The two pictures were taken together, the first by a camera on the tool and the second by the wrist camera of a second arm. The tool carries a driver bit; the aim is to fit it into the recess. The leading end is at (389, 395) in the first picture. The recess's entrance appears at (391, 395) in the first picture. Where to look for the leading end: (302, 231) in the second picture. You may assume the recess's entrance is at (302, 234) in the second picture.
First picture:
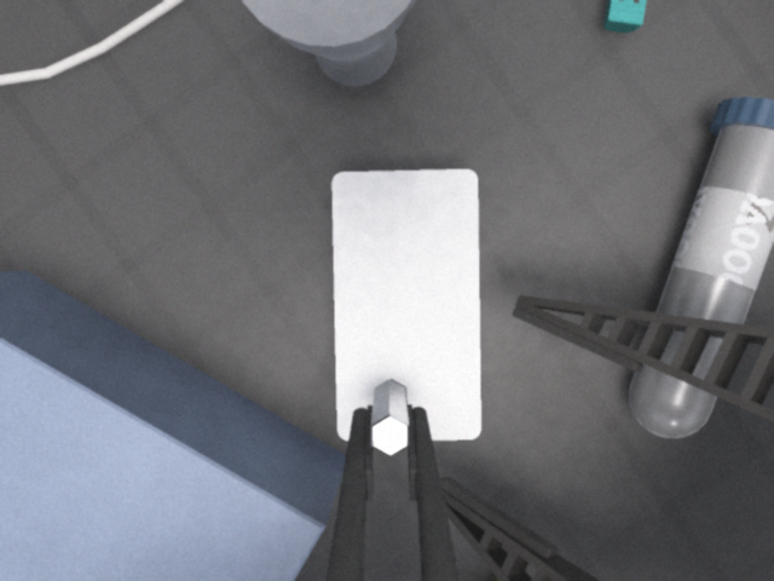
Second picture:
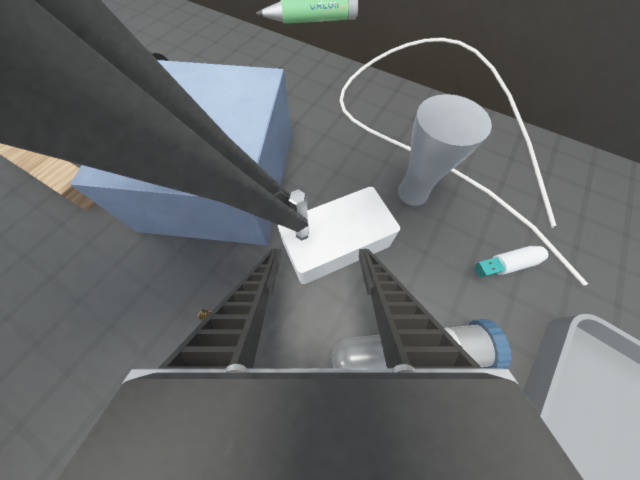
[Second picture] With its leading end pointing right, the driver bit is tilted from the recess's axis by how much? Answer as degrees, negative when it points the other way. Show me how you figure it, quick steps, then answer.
Leading end at (302, 231)
30 mm back along its center line: (298, 202)
If it were straight, that would be at (298, 200)
The difference has a component of 0.4 px left
At about 2.31 px/mm, that's 0.4 / 2.31 = 0.2 mm
Its back end leans asin(0.2 / 30) = 0° that way
Answer: 0
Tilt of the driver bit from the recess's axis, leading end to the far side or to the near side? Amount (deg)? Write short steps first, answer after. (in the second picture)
If it were straight, the driver bit would be seen about 27° from end-on
It's seen about 25° from end-on
Its back end leans 27 - 25 = 2° to the near side, so its leading end points to the far side
Answer: 2° to the far side
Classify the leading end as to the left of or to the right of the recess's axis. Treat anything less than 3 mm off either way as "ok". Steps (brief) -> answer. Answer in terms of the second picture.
Leading end at (302, 231), recess at (302, 234)
Gap along the axis ≈ 2.0 mm
Pushed straight in, it lands at (302, 233)
Its miss has a component of 0.6 px right
Scale that way ≈ 1.84 px/mm
Offset = 0.6 / 1.84 = 0.3 mm
Answer: ok
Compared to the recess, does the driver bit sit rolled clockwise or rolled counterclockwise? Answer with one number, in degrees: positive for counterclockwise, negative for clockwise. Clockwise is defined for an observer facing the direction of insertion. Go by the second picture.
0
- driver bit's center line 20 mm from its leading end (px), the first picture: (389, 416)
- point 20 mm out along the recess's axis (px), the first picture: (389, 415)
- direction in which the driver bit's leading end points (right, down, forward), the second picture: [0.00, 0.39, 0.92]
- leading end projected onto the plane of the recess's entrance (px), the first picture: (389, 393)
